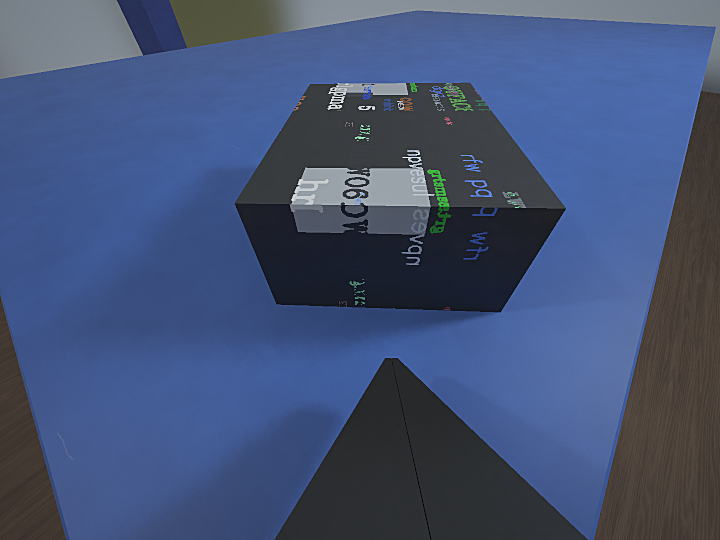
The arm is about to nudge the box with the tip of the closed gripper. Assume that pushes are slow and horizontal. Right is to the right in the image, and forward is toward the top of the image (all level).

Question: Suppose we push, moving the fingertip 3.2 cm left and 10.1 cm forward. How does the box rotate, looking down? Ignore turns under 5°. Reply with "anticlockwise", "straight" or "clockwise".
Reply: clockwise

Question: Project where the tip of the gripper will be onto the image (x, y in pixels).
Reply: (330, 220)

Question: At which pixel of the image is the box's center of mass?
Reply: (387, 177)
